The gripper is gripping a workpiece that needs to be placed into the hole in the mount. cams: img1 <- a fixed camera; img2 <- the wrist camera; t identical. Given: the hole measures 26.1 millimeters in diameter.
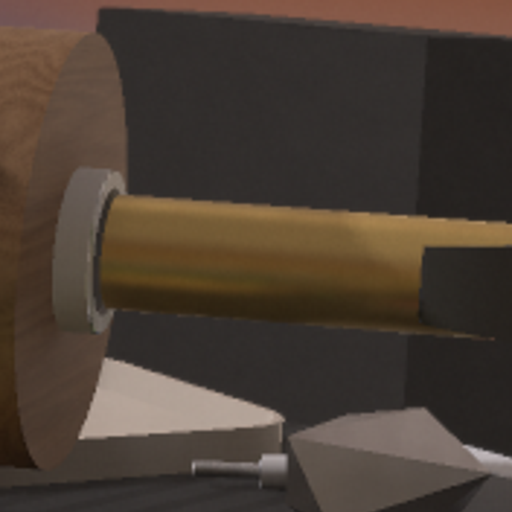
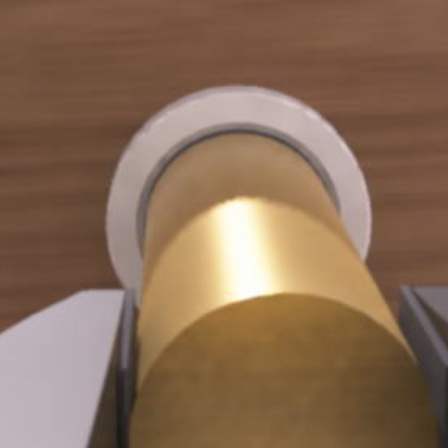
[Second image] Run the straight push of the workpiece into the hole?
Yes. It's lined up and straight, so push it straight in.
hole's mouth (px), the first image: [108, 251]
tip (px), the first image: [114, 251]
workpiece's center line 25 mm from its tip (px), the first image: [223, 260]
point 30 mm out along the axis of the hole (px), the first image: [239, 261]
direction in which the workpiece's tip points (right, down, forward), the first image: [-0.99, -0.05, 0.11]
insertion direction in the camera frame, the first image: [-0.99, -0.05, 0.11]
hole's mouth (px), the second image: [238, 225]
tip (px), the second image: [239, 226]
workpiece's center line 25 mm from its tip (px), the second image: [246, 263]
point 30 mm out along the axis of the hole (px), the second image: [248, 270]
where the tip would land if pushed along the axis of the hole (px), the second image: [238, 224]
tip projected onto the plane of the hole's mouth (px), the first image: [108, 251]
